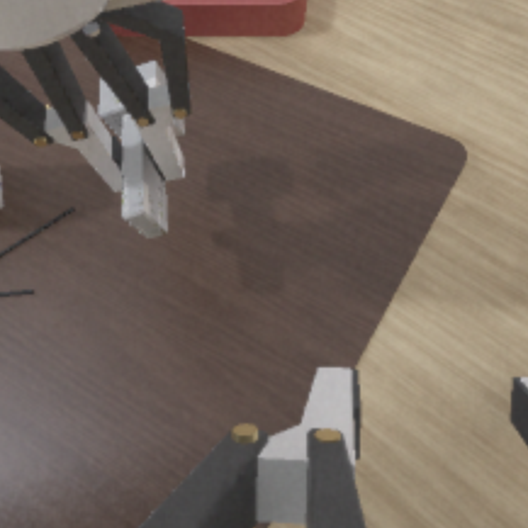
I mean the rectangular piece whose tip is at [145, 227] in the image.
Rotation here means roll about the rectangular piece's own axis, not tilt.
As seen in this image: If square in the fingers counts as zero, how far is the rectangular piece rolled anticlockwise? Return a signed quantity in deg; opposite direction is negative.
+9

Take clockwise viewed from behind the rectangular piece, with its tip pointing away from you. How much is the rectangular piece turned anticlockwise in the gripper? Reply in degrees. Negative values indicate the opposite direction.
-9

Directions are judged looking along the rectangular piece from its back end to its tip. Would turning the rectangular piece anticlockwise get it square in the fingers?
Yes
